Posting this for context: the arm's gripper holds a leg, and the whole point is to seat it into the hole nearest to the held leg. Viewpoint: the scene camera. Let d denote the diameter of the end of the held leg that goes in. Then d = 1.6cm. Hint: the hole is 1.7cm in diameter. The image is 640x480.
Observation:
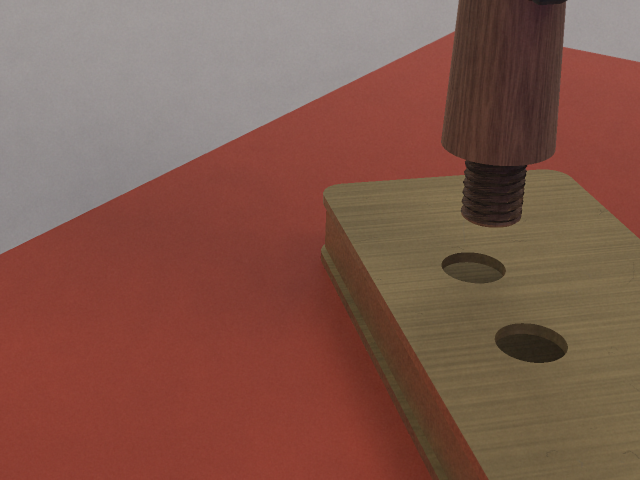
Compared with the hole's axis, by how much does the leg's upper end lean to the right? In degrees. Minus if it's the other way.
-1.1

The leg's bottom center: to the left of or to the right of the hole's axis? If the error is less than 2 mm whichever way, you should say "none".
right

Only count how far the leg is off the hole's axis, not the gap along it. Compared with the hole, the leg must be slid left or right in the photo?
Left

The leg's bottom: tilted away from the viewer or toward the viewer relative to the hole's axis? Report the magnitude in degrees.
toward, 1.0 deg

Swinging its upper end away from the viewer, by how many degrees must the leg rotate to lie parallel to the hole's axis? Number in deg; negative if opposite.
-1.0

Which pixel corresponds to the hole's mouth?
(473, 267)

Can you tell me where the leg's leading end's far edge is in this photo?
(492, 204)

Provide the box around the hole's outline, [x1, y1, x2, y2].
[441, 252, 505, 283]

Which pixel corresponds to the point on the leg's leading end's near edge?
(489, 227)

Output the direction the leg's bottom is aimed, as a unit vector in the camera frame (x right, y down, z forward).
[-0.02, 0.90, 0.44]

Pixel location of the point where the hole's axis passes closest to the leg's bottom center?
(479, 214)

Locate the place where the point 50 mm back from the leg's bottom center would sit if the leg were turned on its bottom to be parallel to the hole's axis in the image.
(514, 24)

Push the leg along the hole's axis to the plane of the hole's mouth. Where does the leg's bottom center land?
(484, 268)
